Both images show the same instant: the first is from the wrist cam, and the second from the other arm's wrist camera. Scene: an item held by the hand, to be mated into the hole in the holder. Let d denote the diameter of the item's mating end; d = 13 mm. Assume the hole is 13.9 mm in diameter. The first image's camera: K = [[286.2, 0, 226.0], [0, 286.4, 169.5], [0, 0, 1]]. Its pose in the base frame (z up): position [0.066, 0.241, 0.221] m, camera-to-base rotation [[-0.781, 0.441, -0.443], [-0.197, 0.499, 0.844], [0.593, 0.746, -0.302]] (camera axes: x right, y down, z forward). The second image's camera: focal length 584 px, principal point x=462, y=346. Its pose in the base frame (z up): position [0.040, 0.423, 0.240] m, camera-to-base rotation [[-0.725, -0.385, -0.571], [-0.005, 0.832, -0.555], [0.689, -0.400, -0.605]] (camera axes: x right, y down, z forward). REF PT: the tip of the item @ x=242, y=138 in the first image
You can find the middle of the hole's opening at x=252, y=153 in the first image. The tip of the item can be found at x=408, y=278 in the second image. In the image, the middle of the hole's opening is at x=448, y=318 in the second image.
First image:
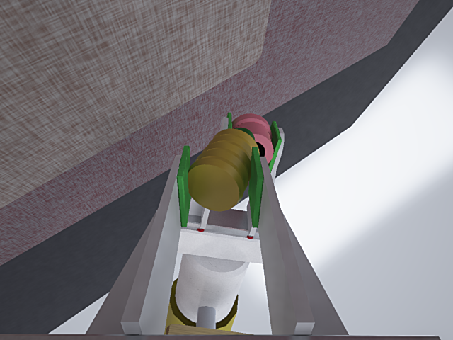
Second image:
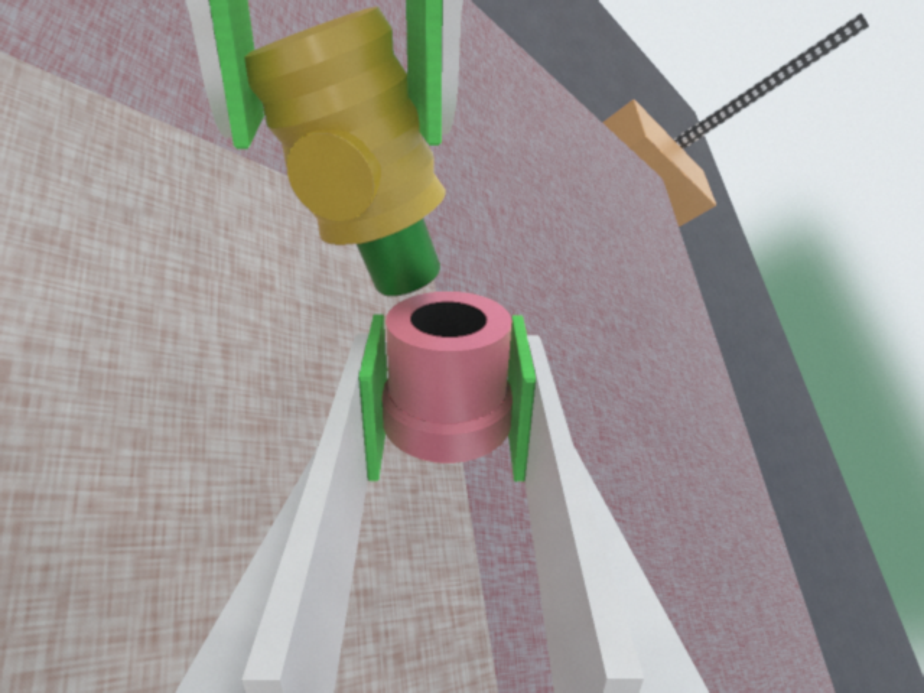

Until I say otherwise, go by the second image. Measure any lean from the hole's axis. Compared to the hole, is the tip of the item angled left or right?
Right.
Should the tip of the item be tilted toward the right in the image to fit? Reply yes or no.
no
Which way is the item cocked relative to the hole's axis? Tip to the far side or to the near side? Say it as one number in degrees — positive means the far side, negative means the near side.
3.2
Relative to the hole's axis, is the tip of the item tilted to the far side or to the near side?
Far side
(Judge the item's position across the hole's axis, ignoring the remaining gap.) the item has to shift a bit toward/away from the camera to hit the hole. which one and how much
toward, 9.2 mm
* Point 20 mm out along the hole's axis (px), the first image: x=255, y=174
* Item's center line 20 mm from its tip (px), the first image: x=230, y=158
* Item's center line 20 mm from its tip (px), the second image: x=368, y=178
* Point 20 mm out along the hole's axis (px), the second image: x=450, y=209
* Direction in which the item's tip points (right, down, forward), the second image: [0.29, 0.78, 0.55]
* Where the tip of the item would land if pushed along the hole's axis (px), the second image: x=409, y=295
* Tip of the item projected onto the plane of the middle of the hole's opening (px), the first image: x=242, y=135
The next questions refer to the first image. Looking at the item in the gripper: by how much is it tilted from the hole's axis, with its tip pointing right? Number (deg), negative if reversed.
18.4
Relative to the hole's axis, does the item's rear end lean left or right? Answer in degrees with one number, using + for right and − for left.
-18.4
